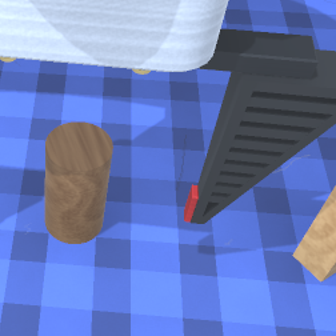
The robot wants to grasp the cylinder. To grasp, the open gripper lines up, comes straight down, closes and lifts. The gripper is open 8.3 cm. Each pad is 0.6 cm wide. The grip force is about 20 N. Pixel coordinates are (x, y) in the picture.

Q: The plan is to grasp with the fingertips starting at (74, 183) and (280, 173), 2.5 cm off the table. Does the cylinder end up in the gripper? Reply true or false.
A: false
